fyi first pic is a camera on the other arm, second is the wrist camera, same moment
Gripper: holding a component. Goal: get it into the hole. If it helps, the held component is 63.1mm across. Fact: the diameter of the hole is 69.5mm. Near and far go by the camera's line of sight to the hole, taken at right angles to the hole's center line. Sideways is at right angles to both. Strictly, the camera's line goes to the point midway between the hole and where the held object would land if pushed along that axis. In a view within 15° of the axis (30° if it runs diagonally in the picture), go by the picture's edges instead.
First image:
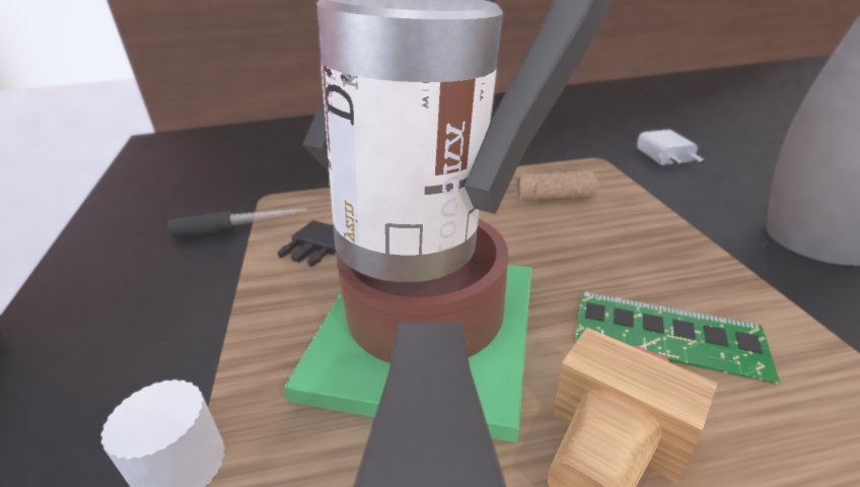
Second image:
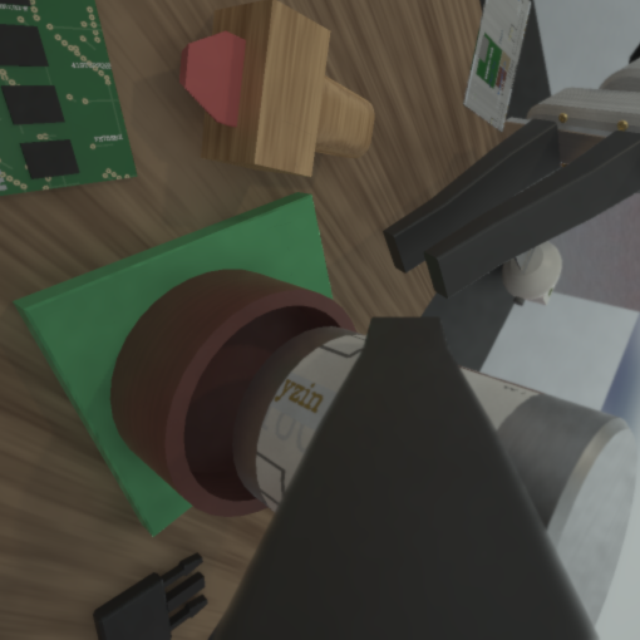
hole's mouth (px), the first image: [422, 249]
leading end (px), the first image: [405, 243]
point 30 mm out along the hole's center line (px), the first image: [419, 192]
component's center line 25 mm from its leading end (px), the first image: [406, 193]
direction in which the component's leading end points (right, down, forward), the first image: [-0.05, 0.84, 0.54]
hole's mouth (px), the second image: [281, 403]
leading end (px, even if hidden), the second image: [312, 413]
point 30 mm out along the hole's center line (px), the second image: [343, 437]
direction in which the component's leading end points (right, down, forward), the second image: [-0.76, -0.18, 0.63]
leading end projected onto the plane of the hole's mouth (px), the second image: [299, 405]
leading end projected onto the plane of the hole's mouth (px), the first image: [406, 255]
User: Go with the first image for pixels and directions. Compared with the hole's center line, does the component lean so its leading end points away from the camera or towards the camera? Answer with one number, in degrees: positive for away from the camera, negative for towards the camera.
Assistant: 0
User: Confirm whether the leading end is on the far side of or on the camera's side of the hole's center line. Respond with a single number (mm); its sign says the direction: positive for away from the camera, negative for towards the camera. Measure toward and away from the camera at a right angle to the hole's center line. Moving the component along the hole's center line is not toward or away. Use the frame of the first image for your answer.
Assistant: -4.3
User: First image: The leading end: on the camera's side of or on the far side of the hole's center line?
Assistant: camera's side
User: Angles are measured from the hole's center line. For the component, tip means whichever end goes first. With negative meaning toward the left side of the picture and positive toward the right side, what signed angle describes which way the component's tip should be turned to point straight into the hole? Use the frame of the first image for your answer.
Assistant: +5°
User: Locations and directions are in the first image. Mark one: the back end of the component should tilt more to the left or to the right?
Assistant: left
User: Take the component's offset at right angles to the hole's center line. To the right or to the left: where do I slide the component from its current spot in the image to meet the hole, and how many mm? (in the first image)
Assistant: To the right, 7.6 mm
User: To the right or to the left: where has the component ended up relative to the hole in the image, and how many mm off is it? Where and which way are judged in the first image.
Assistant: To the left, 7.6 mm
